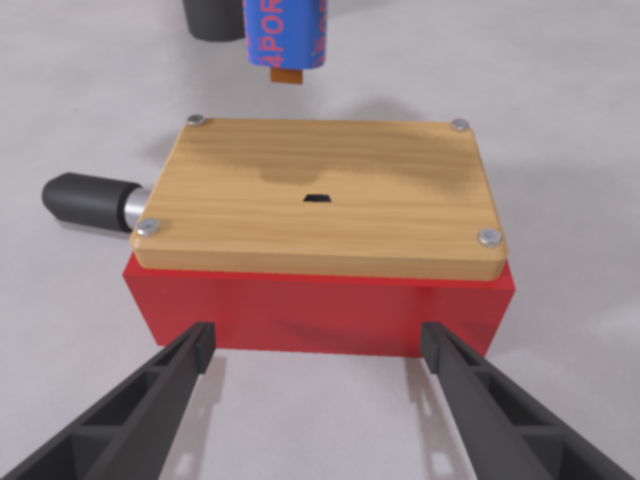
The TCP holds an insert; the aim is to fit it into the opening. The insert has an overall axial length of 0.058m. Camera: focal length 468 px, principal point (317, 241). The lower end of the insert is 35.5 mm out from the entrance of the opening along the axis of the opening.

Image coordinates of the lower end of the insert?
(287, 81)
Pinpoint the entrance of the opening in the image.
(317, 198)
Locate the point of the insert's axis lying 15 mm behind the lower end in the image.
(286, 14)
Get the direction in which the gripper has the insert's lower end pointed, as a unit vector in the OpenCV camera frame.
[-0.03, 0.75, 0.67]
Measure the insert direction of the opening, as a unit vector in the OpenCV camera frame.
[0.02, 0.69, 0.72]
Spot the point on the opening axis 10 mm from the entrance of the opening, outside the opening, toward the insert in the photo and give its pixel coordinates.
(316, 170)
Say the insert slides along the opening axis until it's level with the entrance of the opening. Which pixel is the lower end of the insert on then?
(295, 193)
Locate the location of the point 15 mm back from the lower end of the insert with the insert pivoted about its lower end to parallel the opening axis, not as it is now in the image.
(283, 16)
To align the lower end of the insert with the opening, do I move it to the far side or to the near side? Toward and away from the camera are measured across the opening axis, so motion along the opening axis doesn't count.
Near side
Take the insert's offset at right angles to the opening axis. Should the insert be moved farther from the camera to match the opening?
No
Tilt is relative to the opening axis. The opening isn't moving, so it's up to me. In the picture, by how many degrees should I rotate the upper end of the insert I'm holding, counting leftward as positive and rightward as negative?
3°
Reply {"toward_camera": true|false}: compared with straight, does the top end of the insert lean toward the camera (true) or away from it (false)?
{"toward_camera": false}
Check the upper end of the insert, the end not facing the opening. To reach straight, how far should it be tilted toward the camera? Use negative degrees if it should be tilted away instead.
4°
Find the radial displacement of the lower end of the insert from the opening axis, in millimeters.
6.9 mm
